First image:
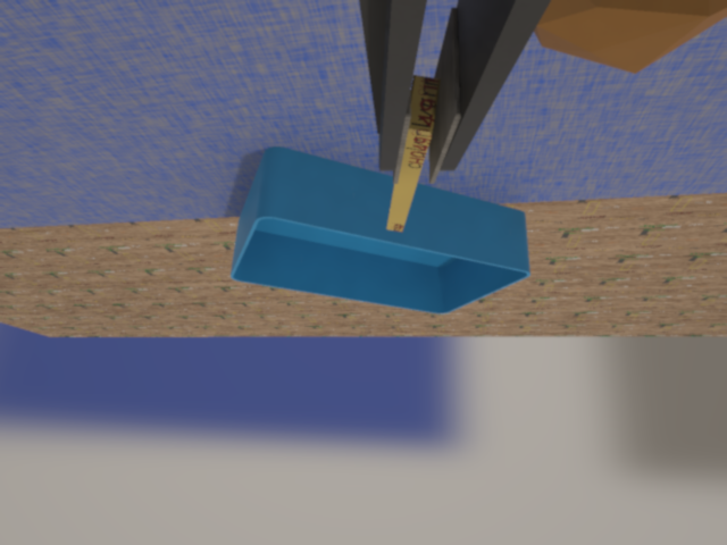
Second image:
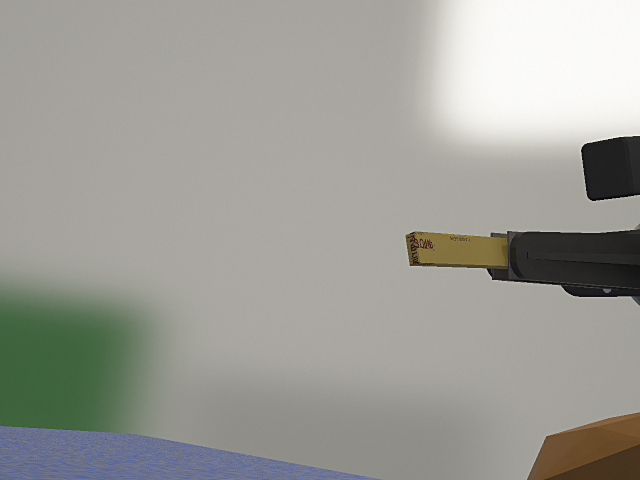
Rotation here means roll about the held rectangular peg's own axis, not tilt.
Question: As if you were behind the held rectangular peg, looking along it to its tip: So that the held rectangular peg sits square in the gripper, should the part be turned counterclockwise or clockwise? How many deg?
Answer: counterclockwise, 10°

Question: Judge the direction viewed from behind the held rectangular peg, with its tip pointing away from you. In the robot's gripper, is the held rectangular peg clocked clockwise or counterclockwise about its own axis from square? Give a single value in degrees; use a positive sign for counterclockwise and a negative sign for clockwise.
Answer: -10
